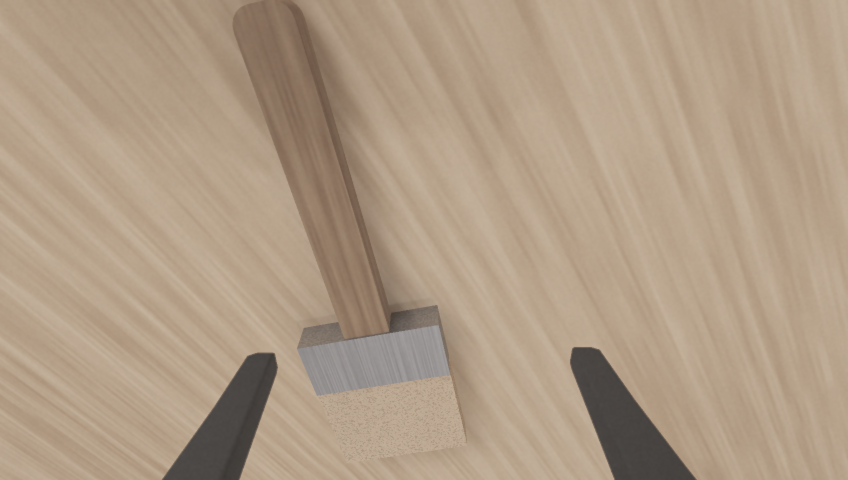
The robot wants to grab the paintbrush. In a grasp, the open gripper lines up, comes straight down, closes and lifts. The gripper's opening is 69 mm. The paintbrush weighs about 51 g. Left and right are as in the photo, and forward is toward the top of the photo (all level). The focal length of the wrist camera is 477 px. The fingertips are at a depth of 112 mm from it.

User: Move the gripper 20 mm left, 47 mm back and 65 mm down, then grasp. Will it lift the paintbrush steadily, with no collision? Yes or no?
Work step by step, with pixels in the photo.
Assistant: Open fingertips: (284, 337) and (457, 334)
Their height above the table: 8 mm
Way in: clear.
The fingers overlap it by 5 mm from their tips.
Width at the pads: 57 mm
Once gripped, the pads press on it about 5° from head-on.
Weight: about 51 g
Center of mass: (368, 326), 4 mm horizontally from the middle of where it's gripped
The pads can hold that.
Answer: Yes

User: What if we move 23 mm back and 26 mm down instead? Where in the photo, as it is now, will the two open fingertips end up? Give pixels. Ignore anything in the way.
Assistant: (309, 360) and (535, 356)

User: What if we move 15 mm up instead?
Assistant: (257, 413) and (591, 406)

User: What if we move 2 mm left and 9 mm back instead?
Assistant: (272, 389) and (555, 384)
